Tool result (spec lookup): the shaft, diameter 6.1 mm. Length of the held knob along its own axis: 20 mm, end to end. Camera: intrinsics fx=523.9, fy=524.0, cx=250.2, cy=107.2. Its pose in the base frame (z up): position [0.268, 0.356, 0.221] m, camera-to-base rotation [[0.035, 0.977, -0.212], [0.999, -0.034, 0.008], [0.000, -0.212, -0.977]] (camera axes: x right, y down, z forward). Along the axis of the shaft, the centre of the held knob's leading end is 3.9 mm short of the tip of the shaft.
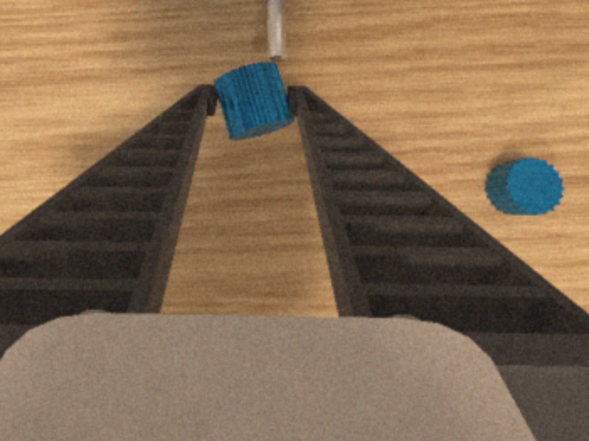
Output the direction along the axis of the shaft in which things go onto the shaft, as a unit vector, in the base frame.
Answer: [-1.00, 0.00, 0.00]
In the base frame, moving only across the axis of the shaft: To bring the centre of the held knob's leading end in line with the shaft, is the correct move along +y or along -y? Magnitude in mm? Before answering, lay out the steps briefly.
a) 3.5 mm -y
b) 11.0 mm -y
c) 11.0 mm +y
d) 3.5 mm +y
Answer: Move right ≈ 11.0 mm, along [0.00, 1.00, 0.03]
Move farther from the camera ≈ -1.4 mm, along [0.00, 0.03, -1.00]
y: 11.0 × 1.0 + -1.4 × 0.03 = 11.0 mm
Answer: c
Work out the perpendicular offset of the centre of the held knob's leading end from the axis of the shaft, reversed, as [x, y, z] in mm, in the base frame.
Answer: [0.0, 10.9, 1.7]
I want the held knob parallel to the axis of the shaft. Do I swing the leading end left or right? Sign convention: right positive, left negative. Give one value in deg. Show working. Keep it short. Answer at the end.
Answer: Leading end at [245, 74]
10 mm back along its center line: [253, 102]
If it were straight, that would be at [246, 103]
The difference has a component of 7.4 px right
At about 3.03 px/mm, that's 7.4 / 3.03 = 2.4 mm
Its back end leans asin(2.4 / 10) = 14° that way, so its leading end points left
Answer: 14
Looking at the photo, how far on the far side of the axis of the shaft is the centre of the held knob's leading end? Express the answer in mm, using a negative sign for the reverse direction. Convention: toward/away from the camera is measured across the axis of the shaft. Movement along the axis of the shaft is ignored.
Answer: 1.4
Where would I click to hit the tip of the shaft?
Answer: [277, 60]
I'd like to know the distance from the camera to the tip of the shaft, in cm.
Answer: 17.5 cm
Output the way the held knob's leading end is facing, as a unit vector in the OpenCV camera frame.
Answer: [-0.28, -0.94, 0.20]
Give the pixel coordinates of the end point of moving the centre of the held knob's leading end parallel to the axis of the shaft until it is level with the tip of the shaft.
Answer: [245, 63]
